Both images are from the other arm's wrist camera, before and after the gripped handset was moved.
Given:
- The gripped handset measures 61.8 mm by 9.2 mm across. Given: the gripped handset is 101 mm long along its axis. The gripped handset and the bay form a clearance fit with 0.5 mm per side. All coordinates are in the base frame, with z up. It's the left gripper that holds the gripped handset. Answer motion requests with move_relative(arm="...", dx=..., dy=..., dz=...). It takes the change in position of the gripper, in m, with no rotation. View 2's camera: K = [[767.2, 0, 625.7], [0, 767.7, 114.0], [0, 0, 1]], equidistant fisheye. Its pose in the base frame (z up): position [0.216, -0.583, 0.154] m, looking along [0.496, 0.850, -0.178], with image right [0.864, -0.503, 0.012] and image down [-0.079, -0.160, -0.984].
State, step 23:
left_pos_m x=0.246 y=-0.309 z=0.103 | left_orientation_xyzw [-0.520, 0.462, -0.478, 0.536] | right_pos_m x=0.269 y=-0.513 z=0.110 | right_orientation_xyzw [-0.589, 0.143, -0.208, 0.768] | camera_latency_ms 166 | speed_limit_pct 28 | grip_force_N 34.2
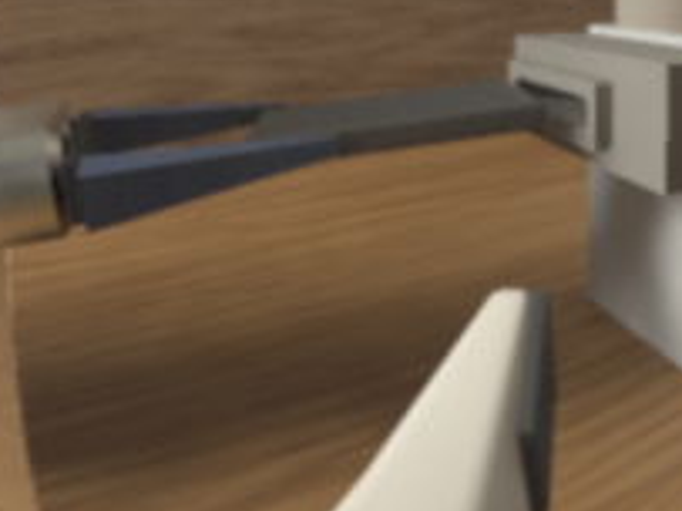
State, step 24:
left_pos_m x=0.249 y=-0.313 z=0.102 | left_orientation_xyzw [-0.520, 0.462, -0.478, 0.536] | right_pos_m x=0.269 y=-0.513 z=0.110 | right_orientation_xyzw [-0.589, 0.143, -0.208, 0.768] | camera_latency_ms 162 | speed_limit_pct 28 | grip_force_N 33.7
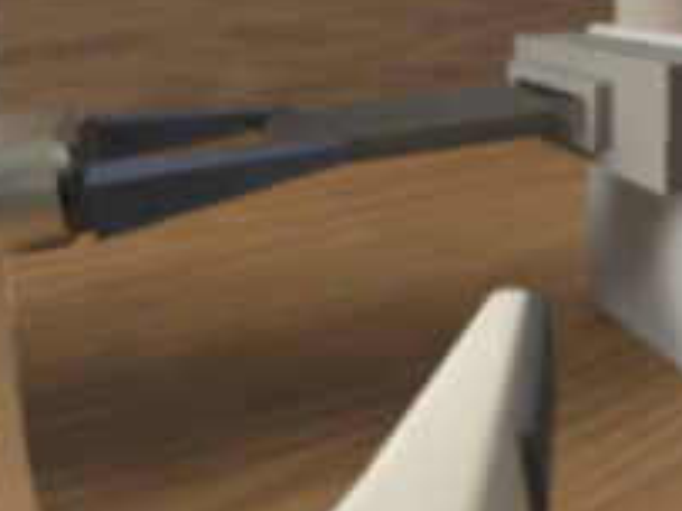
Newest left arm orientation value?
[-0.520, 0.462, -0.478, 0.536]

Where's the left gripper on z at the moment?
0.102 m
